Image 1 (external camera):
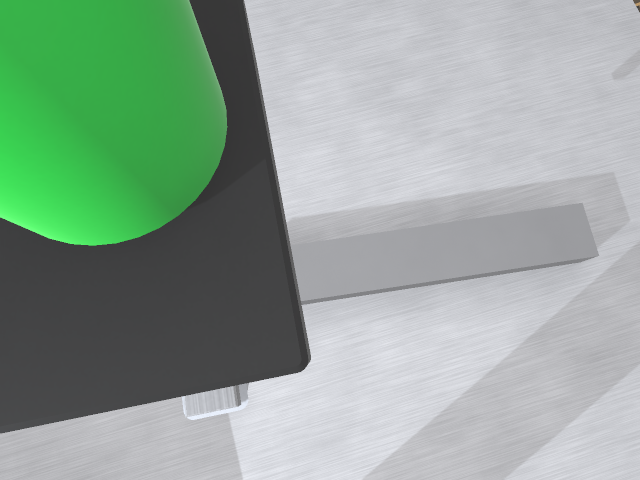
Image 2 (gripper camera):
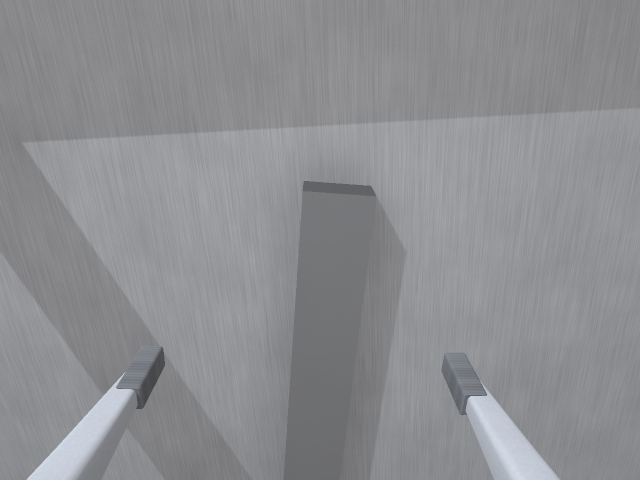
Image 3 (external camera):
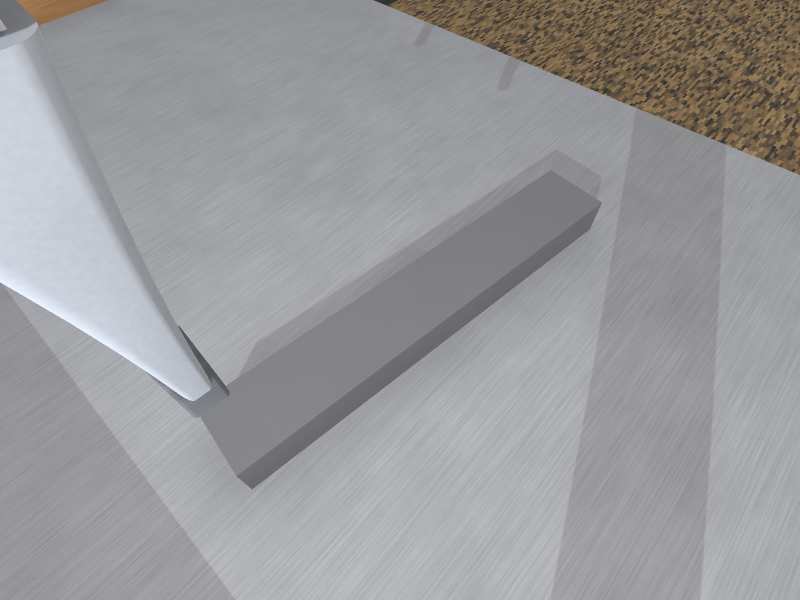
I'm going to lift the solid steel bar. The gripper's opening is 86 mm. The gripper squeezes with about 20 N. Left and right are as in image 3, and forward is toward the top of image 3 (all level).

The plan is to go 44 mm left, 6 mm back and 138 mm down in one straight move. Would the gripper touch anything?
No.
